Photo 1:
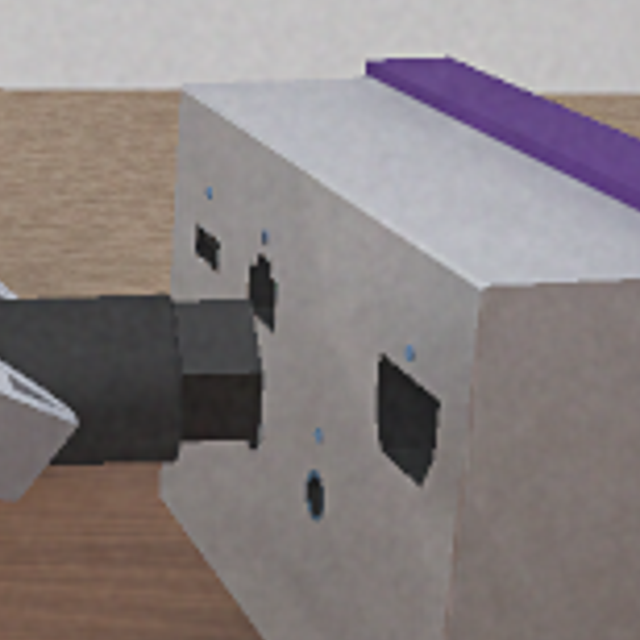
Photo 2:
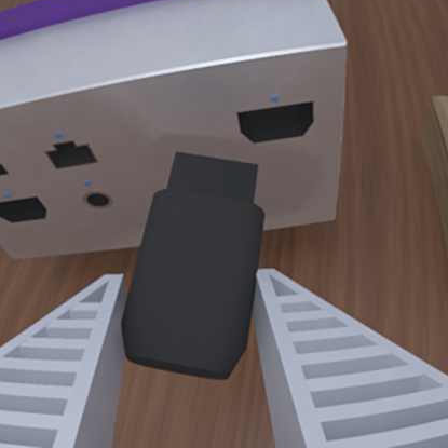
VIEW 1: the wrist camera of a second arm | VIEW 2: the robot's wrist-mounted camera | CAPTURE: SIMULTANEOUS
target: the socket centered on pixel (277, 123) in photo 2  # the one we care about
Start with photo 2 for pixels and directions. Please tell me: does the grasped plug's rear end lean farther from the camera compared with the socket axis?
yes

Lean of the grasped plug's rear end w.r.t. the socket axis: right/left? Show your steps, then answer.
Tip at [215, 171]
30 mm back along its center line: [192, 293]
If it were straight, that would be at [224, 290]
The difference has a component of 33.5 px left
At about 4.97 px/mm, that's 33.5 / 4.97 = 6.7 mm
Its rear end leans asin(6.7 / 30) = 13° that way, so its tip points right
Answer: left

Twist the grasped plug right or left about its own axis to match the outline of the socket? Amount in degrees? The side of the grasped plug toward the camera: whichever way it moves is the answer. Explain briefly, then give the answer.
Across its tip, its midline runs from [176, 165] to [255, 177]
Matched to the socket, that would run from [177, 170] to [255, 173]
So it's rolled about 12° right
Answer: 12° left

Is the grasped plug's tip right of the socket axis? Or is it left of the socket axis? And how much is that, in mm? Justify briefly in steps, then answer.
Tip at [215, 171], socket at [277, 123]
Gap along the axis ≈ 13.6 mm
Pushed straight in, it lands at [212, 129]
Its miss has a component of 64.8 px left
Scale that way ≈ 3.96 px/mm
Offset = 64.8 / 3.96 = 16.4 mm
Answer: 16.4 mm left

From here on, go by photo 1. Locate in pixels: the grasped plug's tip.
[256, 374]

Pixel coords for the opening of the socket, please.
[404, 422]

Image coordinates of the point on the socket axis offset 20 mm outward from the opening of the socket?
[246, 431]

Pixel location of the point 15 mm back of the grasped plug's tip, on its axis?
[138, 377]

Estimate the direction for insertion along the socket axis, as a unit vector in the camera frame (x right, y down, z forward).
[0.99, -0.06, 0.12]

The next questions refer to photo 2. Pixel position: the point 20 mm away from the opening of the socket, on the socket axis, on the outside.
[289, 187]

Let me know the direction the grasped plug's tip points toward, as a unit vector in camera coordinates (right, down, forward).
[0.19, -0.83, 0.53]

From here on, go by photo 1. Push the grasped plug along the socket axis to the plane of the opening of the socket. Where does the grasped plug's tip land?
[357, 368]
